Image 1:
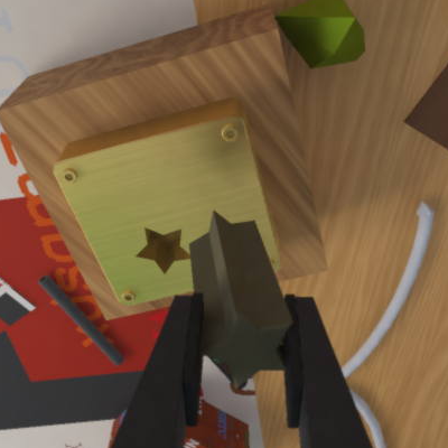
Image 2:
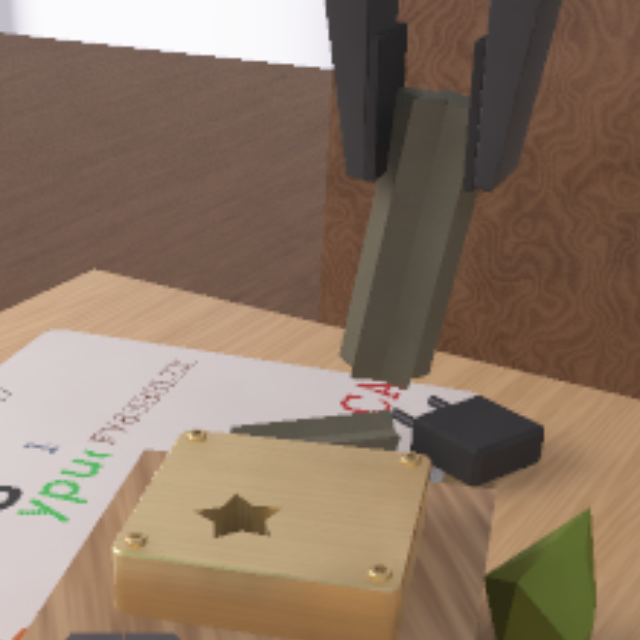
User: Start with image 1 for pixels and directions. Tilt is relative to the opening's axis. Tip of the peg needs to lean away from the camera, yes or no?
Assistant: No
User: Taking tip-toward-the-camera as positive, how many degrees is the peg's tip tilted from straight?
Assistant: -8 degrees
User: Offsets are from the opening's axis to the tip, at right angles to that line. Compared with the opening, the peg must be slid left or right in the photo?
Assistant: Left
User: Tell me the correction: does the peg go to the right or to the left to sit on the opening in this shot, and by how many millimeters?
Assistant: To the left, 20.7 millimeters
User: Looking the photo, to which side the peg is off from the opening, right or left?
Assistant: Right
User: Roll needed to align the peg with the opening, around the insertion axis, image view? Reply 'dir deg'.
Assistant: ccw 15
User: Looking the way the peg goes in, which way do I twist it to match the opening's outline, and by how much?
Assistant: Counterclockwise, 15°
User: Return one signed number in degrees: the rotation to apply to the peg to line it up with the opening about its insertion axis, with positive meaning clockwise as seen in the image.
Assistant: -15
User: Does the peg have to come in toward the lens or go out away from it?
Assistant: out
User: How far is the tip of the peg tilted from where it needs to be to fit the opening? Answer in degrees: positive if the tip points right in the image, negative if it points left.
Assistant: -5°
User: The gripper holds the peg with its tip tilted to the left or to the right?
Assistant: The tip is tilted to the left.
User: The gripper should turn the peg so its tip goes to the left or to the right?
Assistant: So the tip goes to the right.
